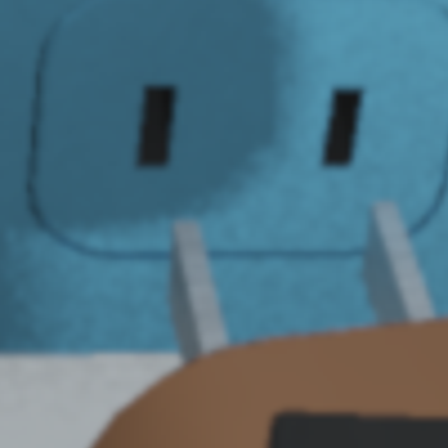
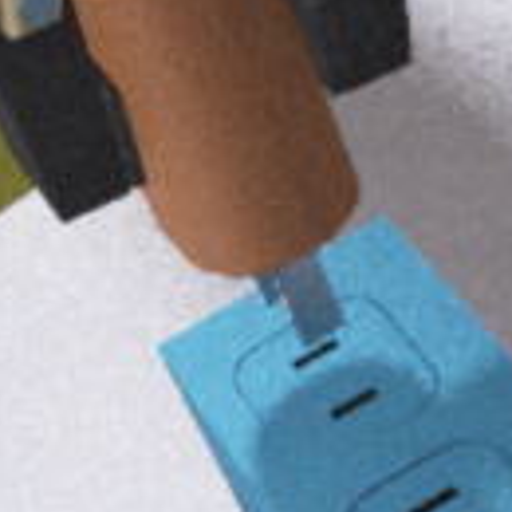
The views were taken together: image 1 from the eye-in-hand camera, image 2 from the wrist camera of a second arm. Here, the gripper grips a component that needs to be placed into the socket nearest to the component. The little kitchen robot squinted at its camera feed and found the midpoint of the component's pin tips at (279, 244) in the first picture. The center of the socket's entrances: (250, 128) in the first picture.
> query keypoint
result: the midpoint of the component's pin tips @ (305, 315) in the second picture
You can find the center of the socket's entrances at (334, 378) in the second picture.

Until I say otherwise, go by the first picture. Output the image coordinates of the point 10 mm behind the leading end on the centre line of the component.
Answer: (313, 362)
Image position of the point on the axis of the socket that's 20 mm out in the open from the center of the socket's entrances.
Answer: (280, 342)
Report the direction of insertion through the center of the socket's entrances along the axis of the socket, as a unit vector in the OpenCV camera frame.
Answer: [-0.18, -0.49, 0.85]
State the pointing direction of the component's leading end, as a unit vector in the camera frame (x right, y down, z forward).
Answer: [-0.28, -0.52, 0.81]
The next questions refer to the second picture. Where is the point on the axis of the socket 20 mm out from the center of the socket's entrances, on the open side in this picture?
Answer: (286, 272)
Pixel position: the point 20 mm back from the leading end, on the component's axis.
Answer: (253, 194)
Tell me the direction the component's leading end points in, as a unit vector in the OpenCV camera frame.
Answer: [0.28, 0.72, 0.63]
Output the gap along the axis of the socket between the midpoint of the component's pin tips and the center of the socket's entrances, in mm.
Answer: 11
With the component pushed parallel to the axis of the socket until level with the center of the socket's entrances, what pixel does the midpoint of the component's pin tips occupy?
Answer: (332, 375)
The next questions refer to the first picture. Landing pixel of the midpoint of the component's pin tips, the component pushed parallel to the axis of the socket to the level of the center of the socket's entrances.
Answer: (262, 128)
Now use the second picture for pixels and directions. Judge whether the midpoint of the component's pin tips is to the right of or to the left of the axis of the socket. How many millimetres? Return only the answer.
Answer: 0 mm
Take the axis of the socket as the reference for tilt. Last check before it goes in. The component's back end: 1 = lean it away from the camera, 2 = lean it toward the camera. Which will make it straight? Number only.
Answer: 2
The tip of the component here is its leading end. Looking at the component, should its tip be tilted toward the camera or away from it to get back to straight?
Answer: away
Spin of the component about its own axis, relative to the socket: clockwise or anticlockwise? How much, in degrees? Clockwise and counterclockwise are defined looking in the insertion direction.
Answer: 2° anticlockwise
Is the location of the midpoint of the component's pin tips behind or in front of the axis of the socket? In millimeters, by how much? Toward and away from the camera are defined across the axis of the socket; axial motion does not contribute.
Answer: 1 mm behind
